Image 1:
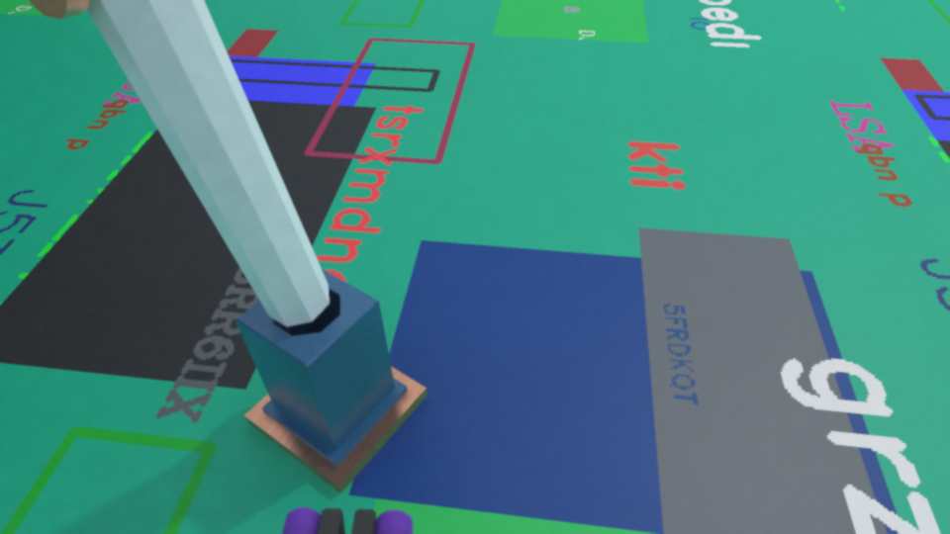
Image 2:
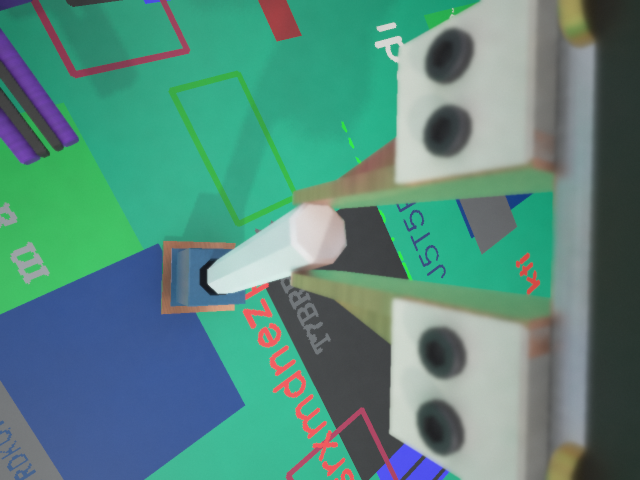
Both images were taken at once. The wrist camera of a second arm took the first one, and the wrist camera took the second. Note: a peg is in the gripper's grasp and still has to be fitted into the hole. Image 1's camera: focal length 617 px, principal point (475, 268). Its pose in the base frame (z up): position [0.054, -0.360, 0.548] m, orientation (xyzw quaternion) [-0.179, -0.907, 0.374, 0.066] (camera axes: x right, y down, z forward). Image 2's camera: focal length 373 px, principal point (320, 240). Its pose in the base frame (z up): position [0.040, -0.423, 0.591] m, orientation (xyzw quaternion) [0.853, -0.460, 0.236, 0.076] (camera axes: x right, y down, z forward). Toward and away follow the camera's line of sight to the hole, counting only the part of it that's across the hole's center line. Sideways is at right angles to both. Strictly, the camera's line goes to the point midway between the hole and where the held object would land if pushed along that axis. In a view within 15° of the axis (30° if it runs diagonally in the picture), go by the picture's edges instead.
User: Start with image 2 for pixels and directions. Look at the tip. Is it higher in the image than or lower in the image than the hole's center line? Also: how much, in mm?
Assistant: 0.0 mm
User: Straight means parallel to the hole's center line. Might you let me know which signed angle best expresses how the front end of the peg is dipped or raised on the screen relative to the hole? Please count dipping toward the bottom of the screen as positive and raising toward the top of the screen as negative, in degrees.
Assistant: +6.6°
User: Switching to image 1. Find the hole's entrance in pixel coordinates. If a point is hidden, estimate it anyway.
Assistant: (307, 309)
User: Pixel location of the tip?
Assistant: (300, 302)
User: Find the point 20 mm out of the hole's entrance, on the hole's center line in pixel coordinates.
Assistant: (284, 235)
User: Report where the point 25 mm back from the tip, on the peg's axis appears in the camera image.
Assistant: (256, 216)
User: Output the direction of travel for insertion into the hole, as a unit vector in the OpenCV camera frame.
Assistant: [0.01, 0.70, 0.71]
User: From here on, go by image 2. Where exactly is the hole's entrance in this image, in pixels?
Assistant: (218, 276)
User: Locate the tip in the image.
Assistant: (224, 276)
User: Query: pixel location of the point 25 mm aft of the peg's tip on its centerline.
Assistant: (244, 267)
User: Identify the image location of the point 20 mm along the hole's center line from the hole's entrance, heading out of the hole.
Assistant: (233, 276)
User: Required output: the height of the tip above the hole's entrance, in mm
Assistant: 0.8
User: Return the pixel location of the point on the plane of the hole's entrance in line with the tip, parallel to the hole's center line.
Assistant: (223, 276)
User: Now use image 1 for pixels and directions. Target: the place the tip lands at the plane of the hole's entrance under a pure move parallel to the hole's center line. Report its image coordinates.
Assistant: (301, 304)
